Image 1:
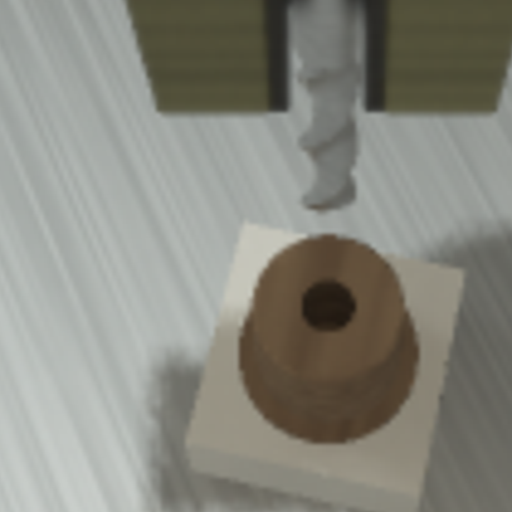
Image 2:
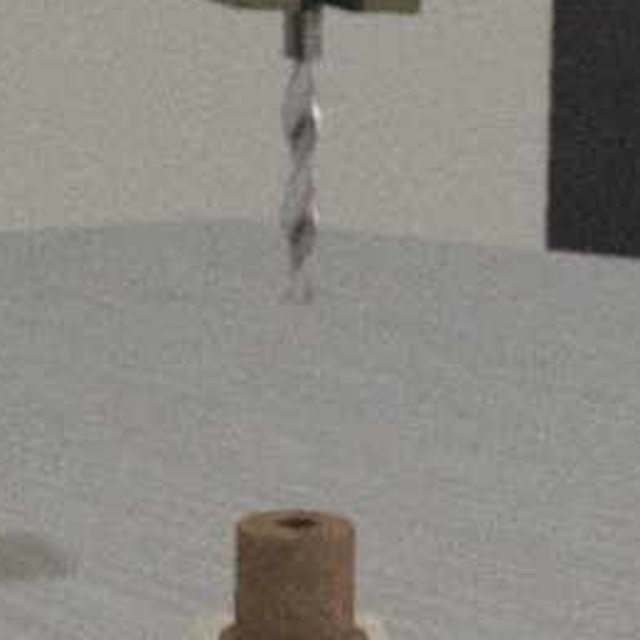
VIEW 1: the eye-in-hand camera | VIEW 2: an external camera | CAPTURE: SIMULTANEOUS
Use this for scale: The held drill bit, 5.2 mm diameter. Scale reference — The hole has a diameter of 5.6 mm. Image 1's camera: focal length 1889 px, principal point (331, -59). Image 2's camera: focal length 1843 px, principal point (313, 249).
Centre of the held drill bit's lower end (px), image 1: (328, 198)
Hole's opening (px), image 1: (328, 306)
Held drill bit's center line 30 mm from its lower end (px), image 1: (327, 51)
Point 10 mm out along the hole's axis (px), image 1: (328, 273)
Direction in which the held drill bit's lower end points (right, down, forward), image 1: [0.00, 0.49, 0.87]
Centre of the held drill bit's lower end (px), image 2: (298, 303)
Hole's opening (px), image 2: (295, 523)
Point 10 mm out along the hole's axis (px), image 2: (296, 449)
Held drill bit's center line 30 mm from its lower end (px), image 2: (302, 73)
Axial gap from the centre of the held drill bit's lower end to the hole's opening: 29.4 mm
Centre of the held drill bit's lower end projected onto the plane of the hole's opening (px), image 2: (295, 523)
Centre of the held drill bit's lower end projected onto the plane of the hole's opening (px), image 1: (328, 304)
